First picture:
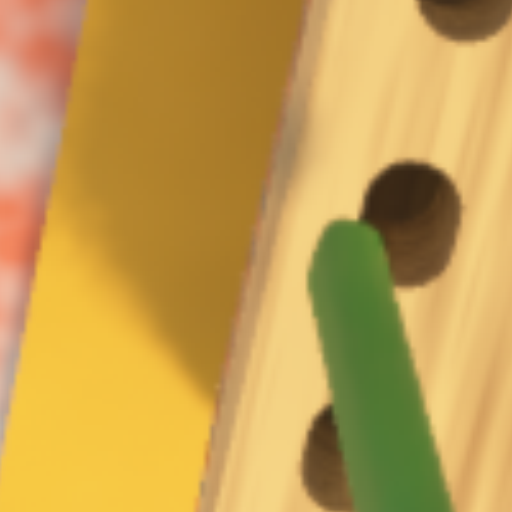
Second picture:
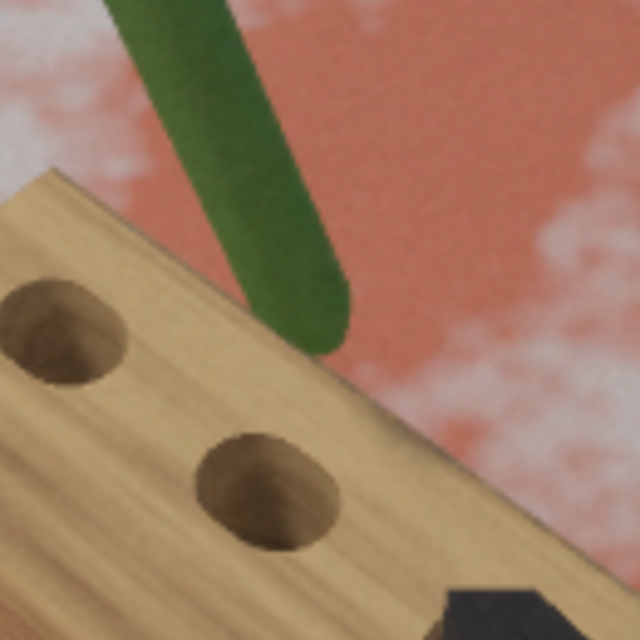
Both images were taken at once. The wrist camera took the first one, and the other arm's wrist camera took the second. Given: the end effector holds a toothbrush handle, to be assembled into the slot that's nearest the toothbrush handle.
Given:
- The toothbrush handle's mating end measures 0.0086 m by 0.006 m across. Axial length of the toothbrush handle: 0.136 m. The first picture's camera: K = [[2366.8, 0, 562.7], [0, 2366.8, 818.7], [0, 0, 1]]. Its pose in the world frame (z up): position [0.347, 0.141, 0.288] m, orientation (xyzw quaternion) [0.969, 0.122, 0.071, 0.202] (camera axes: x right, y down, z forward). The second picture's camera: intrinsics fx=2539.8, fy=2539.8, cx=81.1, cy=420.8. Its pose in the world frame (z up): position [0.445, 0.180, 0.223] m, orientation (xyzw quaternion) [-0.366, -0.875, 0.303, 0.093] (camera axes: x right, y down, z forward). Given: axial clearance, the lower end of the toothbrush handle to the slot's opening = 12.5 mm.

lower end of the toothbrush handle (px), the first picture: [339, 244]
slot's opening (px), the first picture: [408, 225]
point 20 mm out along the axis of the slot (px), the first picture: [415, 267]
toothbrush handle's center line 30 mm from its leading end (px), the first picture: [382, 423]
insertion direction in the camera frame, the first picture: [-0.09, -0.41, 0.91]
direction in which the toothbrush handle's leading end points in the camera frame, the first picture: [-0.18, -0.65, 0.74]
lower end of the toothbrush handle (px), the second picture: [316, 333]
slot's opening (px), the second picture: [267, 491]
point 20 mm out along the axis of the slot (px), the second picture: [267, 326]
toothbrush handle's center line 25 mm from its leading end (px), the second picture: [207, 95]
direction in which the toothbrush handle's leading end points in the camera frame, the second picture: [0.35, 0.61, 0.71]
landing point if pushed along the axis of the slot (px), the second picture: [313, 434]
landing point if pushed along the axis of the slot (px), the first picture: [339, 219]
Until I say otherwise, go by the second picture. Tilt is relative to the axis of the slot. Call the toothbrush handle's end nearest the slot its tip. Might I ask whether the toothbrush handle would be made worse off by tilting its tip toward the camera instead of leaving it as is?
Yes
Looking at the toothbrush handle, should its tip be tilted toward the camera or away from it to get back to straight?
away
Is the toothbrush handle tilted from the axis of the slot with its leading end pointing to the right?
yes
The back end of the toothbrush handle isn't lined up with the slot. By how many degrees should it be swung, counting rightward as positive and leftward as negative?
+18°
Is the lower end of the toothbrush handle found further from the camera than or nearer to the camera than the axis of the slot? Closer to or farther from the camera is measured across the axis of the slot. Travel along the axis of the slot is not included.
further
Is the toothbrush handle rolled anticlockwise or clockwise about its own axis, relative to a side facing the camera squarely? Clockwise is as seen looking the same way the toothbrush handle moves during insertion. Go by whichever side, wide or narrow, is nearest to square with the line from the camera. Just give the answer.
anticlockwise
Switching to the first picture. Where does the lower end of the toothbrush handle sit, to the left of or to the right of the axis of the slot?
left
